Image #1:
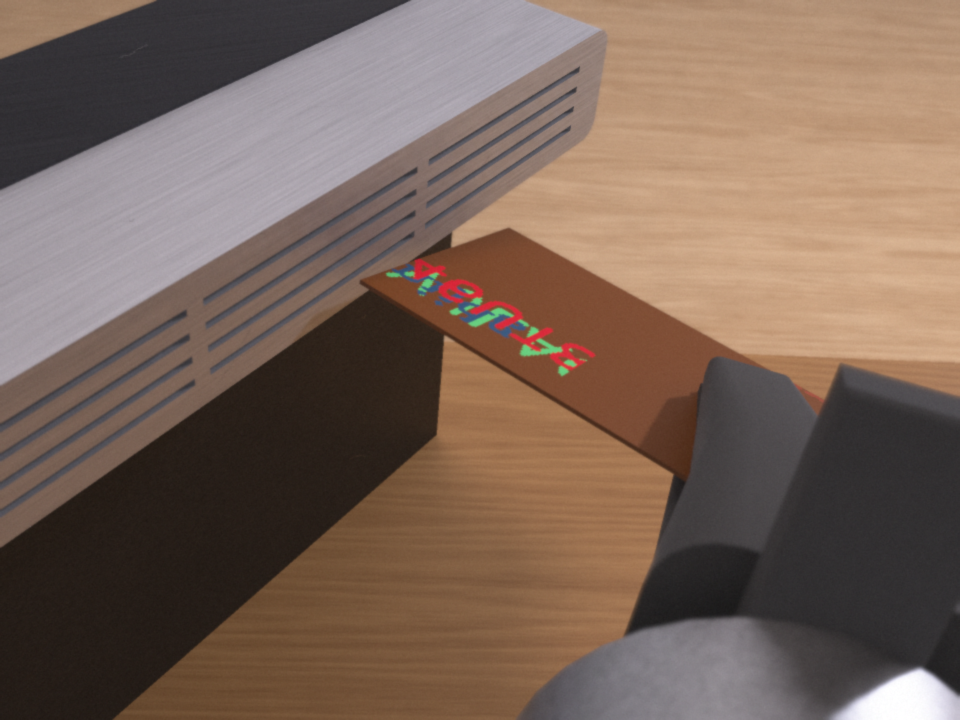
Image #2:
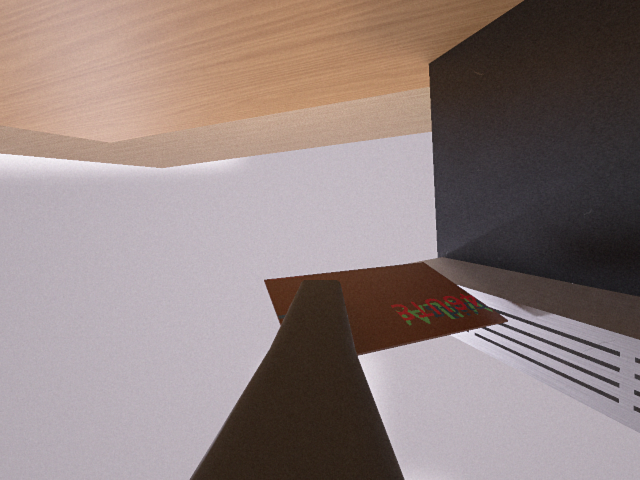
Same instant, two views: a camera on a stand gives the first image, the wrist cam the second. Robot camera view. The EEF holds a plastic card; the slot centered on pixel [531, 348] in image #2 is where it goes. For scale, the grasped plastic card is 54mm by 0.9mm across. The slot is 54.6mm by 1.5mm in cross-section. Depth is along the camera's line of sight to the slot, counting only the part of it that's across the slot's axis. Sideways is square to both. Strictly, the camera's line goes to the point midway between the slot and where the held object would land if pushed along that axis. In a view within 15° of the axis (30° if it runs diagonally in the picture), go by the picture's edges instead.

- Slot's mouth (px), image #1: (320, 253)
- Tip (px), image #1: (440, 252)
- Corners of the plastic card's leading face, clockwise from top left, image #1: (364, 277), (505, 227), (503, 231), (362, 281)
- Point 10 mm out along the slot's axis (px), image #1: (363, 275)
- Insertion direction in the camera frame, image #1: [-0.80, -0.44, 0.40]
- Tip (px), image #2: (459, 287)
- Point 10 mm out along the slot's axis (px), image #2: (512, 354)
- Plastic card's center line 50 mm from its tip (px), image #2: (364, 301)
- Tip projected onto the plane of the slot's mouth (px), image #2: (463, 286)
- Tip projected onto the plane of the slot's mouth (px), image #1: (430, 247)
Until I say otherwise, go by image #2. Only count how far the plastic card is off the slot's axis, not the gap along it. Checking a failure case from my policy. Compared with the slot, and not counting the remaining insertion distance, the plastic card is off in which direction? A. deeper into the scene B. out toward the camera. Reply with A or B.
A
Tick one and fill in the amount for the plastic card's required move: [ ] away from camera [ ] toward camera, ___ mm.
Toward camera, 20.7 mm
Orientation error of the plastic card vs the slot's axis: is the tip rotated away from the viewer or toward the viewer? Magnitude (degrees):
Away, 1.9°
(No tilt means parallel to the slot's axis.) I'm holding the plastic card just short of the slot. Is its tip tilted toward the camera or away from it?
Away from the camera.
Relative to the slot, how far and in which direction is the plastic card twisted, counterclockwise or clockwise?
It's twisted 16.1° clockwise.
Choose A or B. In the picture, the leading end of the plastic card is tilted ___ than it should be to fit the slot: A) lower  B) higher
A
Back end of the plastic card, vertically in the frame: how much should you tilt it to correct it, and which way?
3.1°, down
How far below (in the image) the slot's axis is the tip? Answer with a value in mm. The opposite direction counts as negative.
-30.7
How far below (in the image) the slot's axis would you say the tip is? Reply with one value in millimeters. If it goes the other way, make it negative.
-30.7
